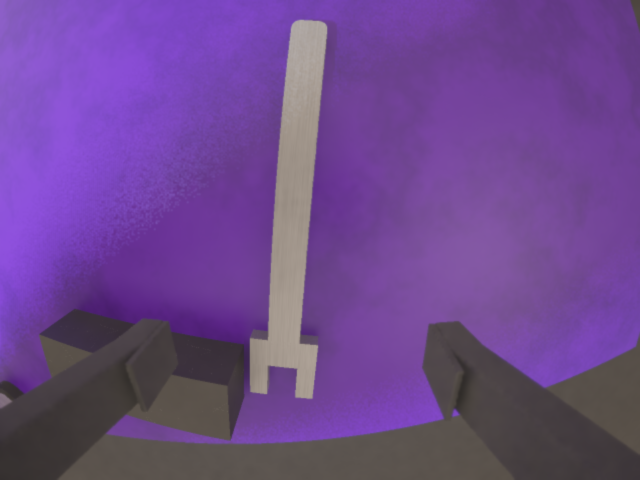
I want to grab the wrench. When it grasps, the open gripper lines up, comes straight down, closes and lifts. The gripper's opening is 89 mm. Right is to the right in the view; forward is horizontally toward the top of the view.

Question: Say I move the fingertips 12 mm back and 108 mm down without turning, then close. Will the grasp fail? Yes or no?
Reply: No

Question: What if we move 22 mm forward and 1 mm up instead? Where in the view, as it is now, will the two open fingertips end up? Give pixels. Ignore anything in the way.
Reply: (162, 288) and (433, 289)

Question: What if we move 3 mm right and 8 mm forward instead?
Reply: (177, 323) and (436, 324)

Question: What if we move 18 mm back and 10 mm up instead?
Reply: (174, 398) and (424, 403)

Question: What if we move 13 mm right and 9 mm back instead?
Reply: (210, 367) and (454, 365)
